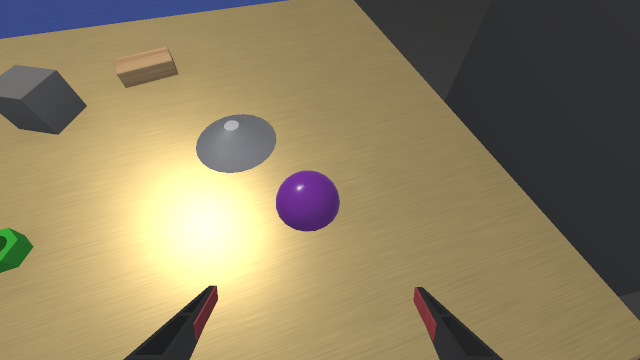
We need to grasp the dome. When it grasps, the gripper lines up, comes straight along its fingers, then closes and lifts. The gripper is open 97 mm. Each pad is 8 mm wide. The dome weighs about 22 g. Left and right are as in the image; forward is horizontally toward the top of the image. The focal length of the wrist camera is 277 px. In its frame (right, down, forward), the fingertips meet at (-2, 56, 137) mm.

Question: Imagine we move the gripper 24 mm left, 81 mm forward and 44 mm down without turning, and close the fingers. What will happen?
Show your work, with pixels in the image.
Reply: Open fingertips: (225, 196) and (348, 198)
Their height above the table: 8 mm
Way in: clear.
The fingers overlap it by 20 mm from their tips.
Width at the pads: 48 mm
Once gripped, the pads press on it about 20° from head-on.
Weight: about 22 g
Center of mass: (307, 195)
The pads can hold that.
Answer: It's held firmly, and lifts cleanly.
